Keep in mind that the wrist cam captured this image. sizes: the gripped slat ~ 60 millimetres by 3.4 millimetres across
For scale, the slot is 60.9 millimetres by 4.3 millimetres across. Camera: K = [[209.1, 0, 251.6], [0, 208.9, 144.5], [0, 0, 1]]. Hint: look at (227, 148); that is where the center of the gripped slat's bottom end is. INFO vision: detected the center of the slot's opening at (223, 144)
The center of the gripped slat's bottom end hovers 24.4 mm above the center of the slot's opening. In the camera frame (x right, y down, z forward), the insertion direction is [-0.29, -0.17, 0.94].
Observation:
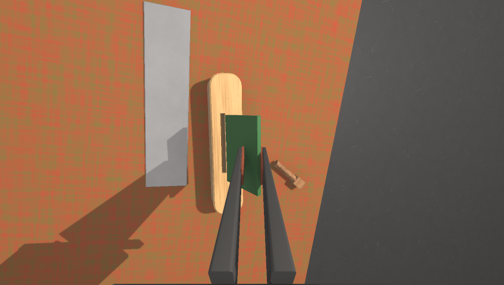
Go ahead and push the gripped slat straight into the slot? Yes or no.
No. Swing the gripped slat's tail end 21.2° left, pivoting on its leading end. Then guide it straight in.
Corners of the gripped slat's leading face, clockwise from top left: (225, 114), (228, 114), (230, 180), (227, 181)
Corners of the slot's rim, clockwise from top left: (220, 113), (224, 113), (226, 172), (222, 173)
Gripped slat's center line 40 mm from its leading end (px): (255, 156)
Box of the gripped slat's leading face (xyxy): [225, 114, 230, 181]
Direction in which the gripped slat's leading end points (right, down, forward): [-0.61, -0.13, 0.78]
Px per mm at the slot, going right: 1.0
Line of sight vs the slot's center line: 13.3°
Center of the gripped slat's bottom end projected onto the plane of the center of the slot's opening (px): (223, 144)
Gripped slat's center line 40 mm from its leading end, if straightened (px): (237, 159)
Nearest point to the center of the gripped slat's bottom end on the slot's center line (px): (227, 148)
